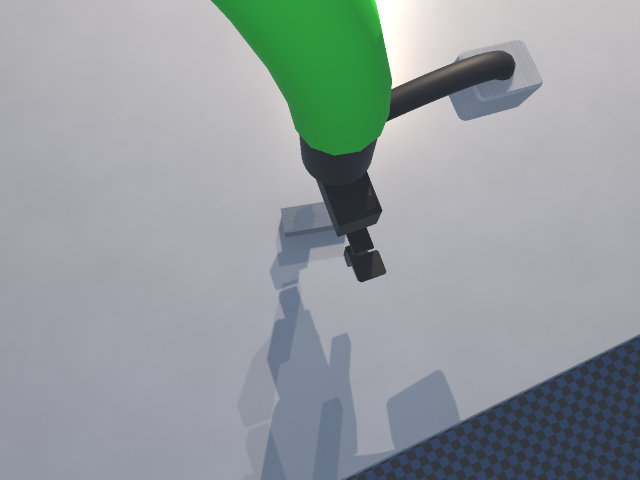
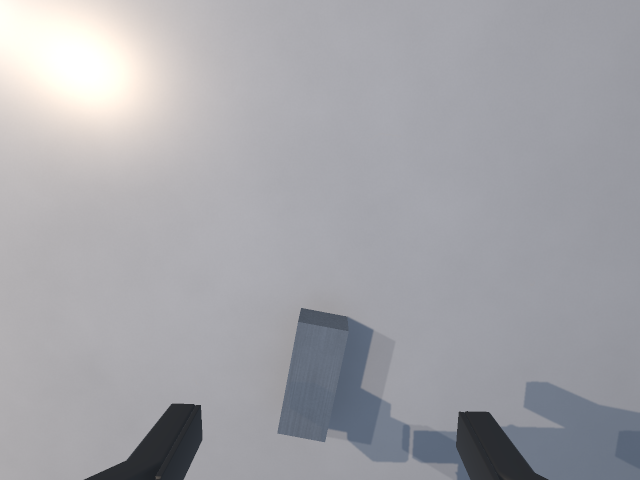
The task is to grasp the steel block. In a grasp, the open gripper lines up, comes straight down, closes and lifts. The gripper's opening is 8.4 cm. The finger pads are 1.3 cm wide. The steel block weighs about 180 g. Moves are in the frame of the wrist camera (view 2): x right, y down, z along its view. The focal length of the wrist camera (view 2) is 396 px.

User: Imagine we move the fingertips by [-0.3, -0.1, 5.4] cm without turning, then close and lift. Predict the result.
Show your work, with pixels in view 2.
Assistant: Open fingertips: [229, 367] and [410, 372]
Their height above the table: 1.3 cm
Way in: clear.
The fingers overlap it by 0.5 cm from their tips.
Width at the pads: 2.4 cm
Once gripped, the pads press on it about 5° from head-on.
Weight: about 180 g
Center of mass: [312, 373], 0.4 cm horizontally from the middle of where it's gripped
The pads can hold that.
Answer: It's held firmly, and lifts cleanly.

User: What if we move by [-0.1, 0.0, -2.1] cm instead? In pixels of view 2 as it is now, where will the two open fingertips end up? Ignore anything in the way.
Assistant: [178, 455] and [480, 464]

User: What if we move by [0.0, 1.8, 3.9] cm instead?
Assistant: [228, 421] and [425, 426]

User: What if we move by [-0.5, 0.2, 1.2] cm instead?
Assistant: [196, 413] and [430, 419]

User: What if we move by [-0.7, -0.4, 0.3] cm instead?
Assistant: [183, 406] and [432, 413]

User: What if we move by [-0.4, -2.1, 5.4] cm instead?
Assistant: [227, 324] and [407, 328]

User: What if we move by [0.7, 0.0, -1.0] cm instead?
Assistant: [213, 437] and [490, 445]

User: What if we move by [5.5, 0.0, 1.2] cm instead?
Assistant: [364, 406] and [600, 413]
